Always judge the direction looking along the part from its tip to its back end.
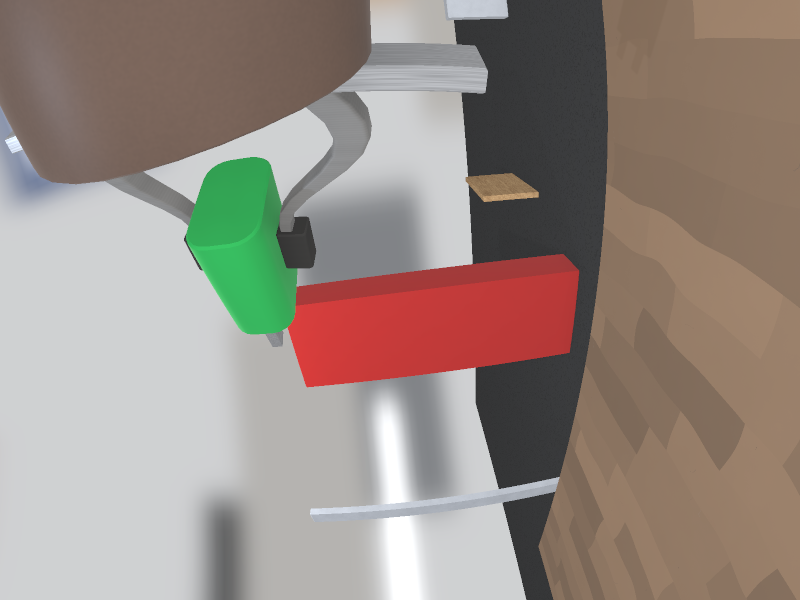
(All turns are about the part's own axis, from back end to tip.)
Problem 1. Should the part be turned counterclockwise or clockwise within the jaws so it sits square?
Counterclockwise
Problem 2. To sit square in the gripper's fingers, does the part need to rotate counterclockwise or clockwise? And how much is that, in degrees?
Counterclockwise, 6 degrees
